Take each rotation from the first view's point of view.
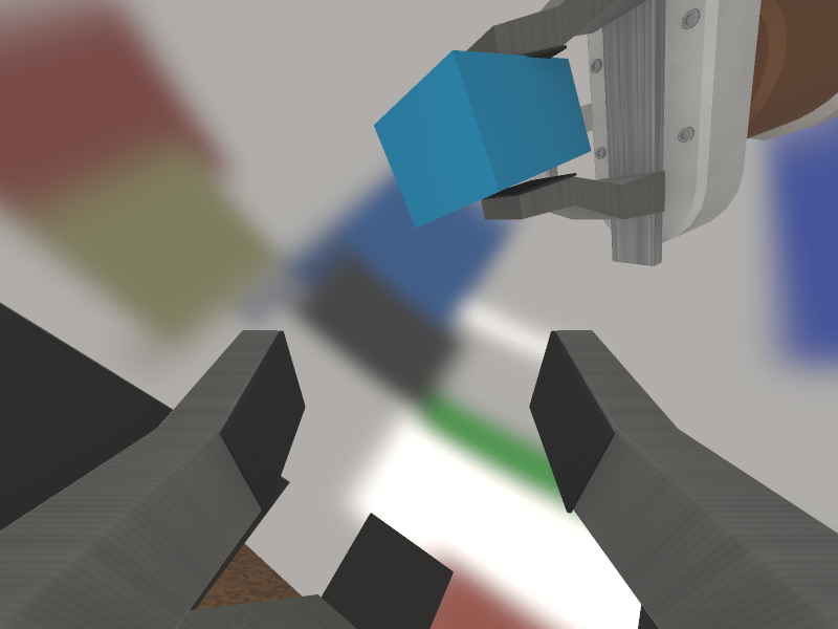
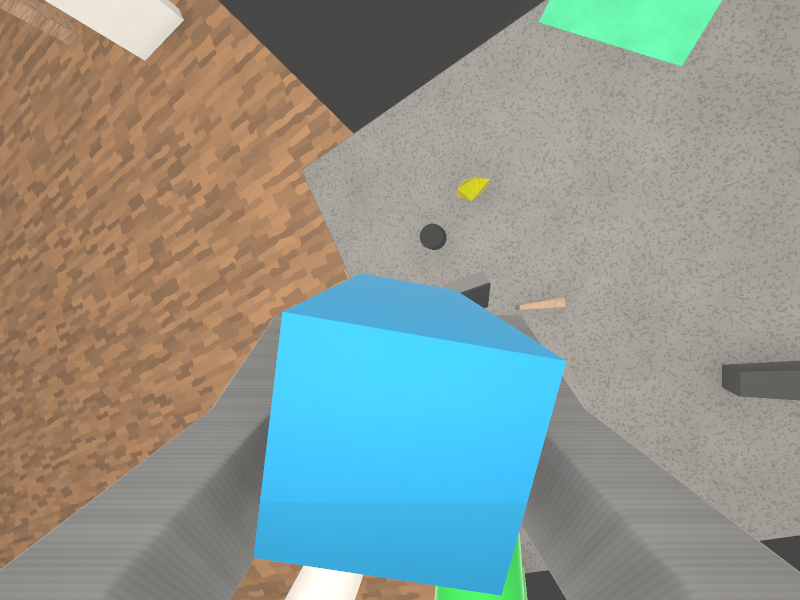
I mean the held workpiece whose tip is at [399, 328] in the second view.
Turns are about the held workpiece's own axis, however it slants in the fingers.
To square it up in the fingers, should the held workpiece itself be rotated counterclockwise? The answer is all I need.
no
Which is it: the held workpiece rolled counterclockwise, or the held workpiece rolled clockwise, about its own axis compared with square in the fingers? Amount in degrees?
counterclockwise, 10 deg
